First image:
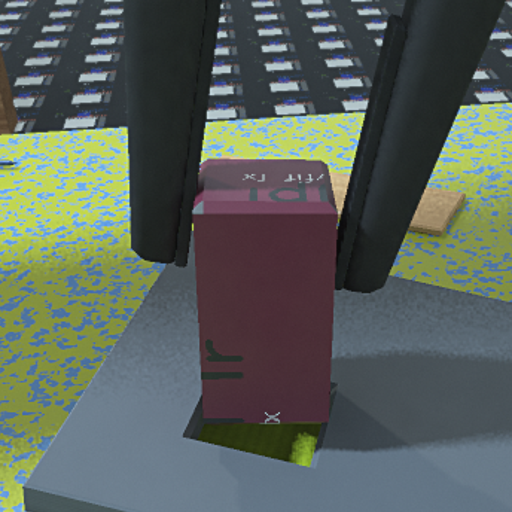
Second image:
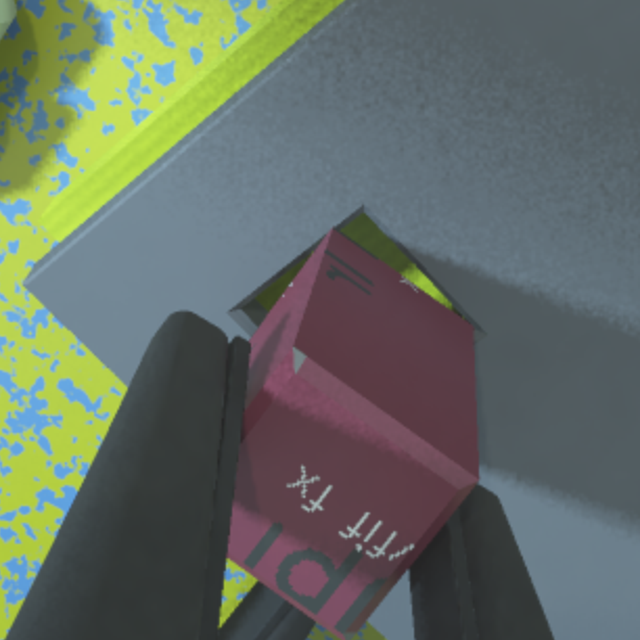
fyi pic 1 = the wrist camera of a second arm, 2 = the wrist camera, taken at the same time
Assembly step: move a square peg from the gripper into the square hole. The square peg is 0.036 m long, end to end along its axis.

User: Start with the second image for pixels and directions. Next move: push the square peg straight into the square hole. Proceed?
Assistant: Not yet. Swing the square peg's back end 2° to the right and 9° further from the camera, pivoting on its tip. Roll it 14° clockwise, as seen from its back end. Then guide it straight in.
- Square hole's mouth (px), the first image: [264, 408]
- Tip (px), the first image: [265, 393]
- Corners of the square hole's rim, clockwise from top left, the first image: [223, 360], [331, 385], [310, 462], [190, 434]
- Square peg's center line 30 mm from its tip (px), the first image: [265, 217]
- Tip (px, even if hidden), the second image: [354, 337]
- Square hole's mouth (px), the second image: [356, 323]
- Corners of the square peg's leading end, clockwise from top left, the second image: [336, 237], [457, 323], [371, 434], [253, 349]
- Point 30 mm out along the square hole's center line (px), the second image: [337, 496]
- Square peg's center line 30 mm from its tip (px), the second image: [326, 470]
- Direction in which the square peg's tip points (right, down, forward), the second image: [0.10, -0.14, 0.98]
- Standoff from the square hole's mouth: 3 mm
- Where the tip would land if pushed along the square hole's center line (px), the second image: [356, 322]
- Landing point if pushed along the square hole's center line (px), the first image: [263, 408]
